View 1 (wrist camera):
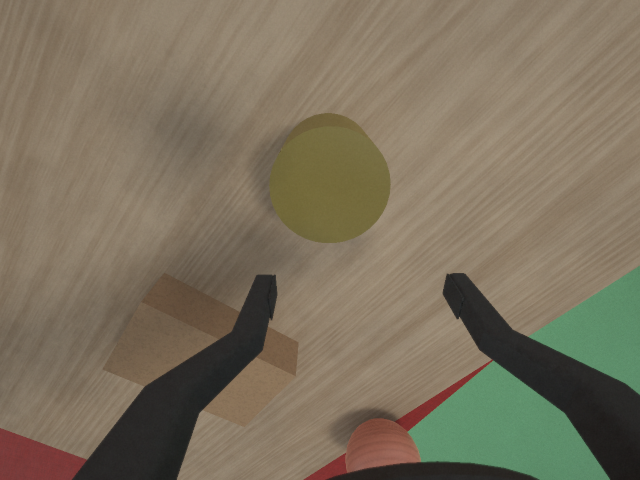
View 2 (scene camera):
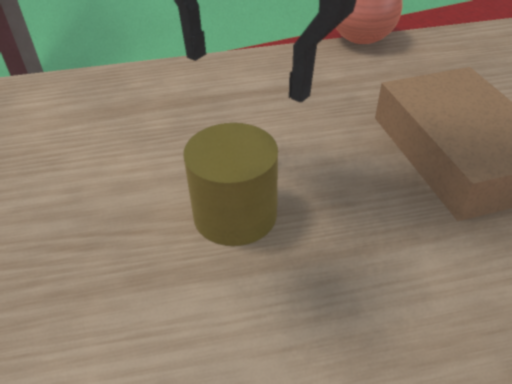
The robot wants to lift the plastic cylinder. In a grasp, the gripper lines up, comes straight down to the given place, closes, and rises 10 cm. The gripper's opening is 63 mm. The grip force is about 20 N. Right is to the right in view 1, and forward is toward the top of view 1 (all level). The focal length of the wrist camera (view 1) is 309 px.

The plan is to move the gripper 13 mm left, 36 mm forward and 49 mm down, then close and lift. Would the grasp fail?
No.
